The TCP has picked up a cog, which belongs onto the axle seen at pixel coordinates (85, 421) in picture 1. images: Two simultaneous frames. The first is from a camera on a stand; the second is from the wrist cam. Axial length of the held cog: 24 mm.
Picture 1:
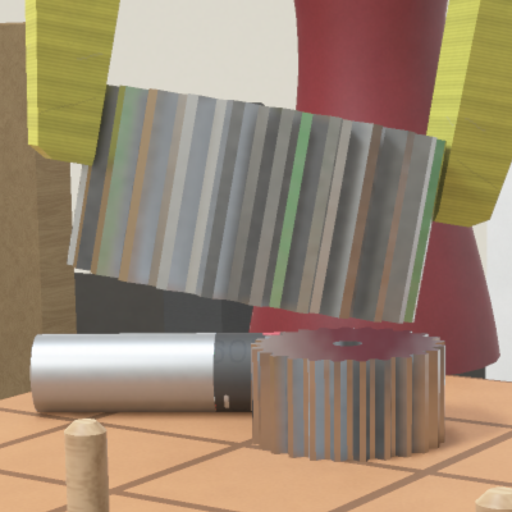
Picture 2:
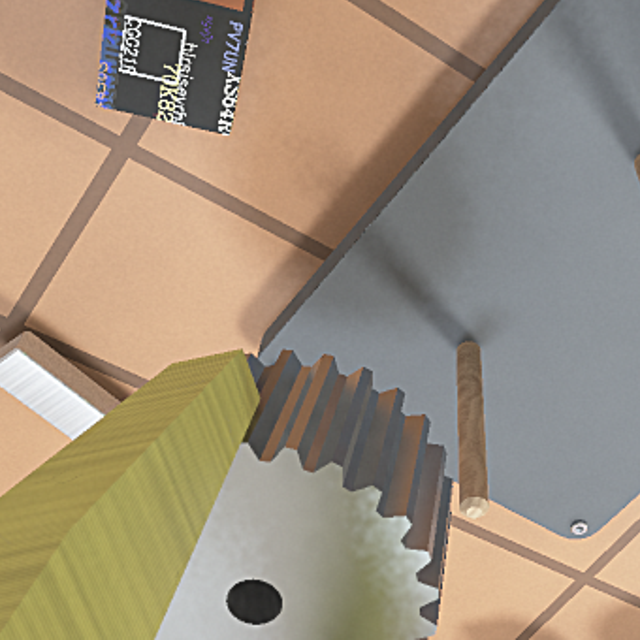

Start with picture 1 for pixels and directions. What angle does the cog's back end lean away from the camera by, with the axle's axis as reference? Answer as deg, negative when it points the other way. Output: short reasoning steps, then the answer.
If it were straight, the cog would be seen about 81° from end-on
It's seen about 86° from end-on
Its back end leans 86 - 81 = 5° further from the camera, so its leading end points nearer to the camera
Answer: 5
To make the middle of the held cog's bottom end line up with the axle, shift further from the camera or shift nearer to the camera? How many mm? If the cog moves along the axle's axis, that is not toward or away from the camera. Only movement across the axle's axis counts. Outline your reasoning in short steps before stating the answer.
Picture 1: leading end at (240, 291), axle at (85, 421)
Picture 2: leading end at (296, 489), axle at (474, 512)
Let g be the gap along the axis, d the offset away from picture 1's camera, and s the offset to the right in picture 1
s ≈ 20.1 mm
In picture 1 it looks 16.7 mm out along the axis: 0.98 g + 0.22 d - 0.01 s = 16.7
In picture 2 it looks -26.5 mm across the axis (right is positive): -1.0 d - 0.01 s = -26.5
Solving: g = 11.3 mm, d = 26.3 mm
Answer: Nearer, 26.3 mm
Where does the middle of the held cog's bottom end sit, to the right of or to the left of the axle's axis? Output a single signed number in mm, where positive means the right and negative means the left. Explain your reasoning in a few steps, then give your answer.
Leading end at (240, 291), axle at (85, 421)
Gap along the axis ≈ 11.4 mm
Pushed straight on, it lands at (241, 374)
Its miss has a component of 157.0 px to the right
Scale that way ≈ 7.79 px/mm
Offset = 157.0 / 7.79 = 20.2 mm
Answer: 20.2
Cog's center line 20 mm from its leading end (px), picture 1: (265, 142)
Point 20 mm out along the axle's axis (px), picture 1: (79, 256)
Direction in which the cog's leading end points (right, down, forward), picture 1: [-0.16, 0.98, 0.13]
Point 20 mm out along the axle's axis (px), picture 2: (477, 611)
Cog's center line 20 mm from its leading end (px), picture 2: (262, 581)
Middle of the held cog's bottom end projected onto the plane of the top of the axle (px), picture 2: (305, 436)
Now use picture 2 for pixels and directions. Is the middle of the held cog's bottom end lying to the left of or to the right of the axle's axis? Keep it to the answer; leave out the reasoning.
Left
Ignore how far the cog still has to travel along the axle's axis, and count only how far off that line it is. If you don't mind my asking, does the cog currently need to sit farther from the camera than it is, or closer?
farther
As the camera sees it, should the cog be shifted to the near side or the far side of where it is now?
the far side
